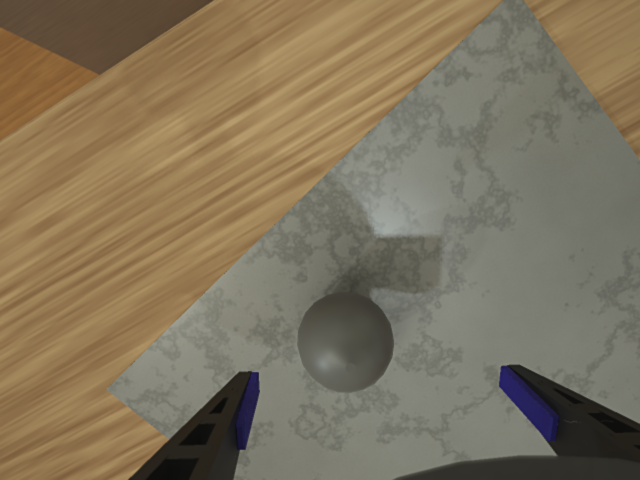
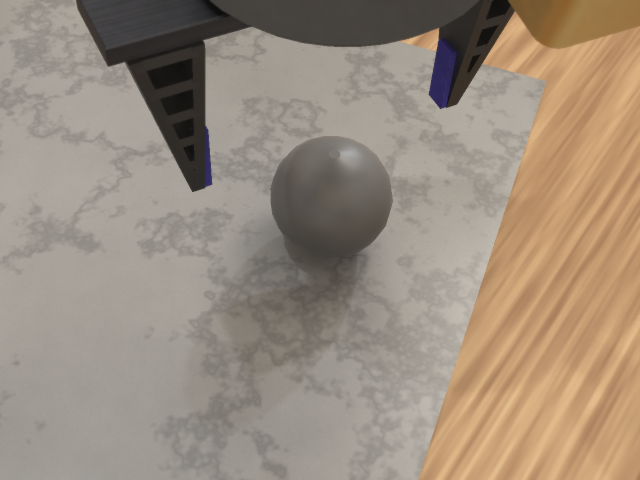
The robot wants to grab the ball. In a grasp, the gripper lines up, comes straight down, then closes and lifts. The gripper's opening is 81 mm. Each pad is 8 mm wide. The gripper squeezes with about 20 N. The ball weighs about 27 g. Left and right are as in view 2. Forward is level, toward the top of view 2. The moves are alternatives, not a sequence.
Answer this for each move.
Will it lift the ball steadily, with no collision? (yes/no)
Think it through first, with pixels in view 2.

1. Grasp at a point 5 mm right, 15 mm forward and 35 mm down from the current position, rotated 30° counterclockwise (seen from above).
Open fingertips: (269, 252) and (390, 115)
Their height above the table: 26 mm
Way in: clear.
The fingers overlap it by 18 mm from their tips.
Width at the pads: 41 mm
Once gripped, the pads press on it about 10° from head-on.
Weight: about 27 g
Center of mass: (331, 197), 2 mm horizontally from the middle of where it's gripped
The pads can hold that.
Answer: yes

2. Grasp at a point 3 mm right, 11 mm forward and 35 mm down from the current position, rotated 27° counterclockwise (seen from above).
Open fingertips: (258, 256) and (392, 123)
Their height above the table: 27 mm
Way in: clear.
The fingers overlap it by 17 mm from their tips.
Width at the pads: 41 mm
Once gripped, the pads press on it about 10° from head-on.
Weight: about 27 g
Center of mass: (331, 197), 2 mm horizontally from the middle of where it's gripped
The pads can hold that.
Answer: yes
